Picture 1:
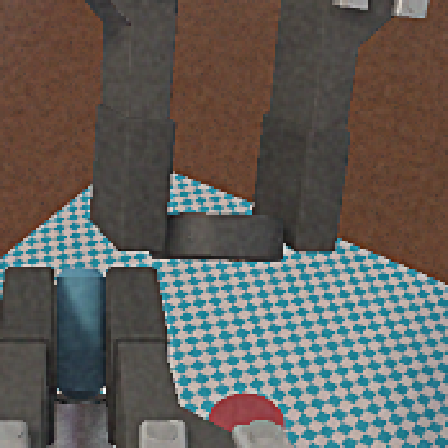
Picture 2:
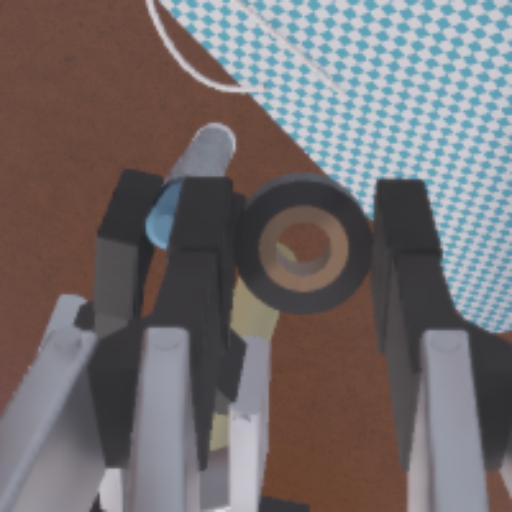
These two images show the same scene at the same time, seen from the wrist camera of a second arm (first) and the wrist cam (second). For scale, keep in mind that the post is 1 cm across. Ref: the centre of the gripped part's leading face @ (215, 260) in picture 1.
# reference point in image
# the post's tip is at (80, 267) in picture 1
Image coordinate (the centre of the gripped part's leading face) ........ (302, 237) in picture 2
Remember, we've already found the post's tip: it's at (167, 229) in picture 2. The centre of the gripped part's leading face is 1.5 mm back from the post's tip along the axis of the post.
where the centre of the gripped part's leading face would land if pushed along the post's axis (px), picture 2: (302, 235)
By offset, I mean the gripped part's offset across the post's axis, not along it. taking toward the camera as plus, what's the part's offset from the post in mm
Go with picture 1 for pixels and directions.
-8 mm
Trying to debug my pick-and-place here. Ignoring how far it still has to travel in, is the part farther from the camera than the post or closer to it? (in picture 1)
Farther
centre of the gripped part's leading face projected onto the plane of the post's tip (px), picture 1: (215, 267)
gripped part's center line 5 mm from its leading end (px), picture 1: (216, 236)
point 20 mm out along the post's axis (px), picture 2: (152, 256)
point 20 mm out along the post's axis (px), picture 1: (80, 169)
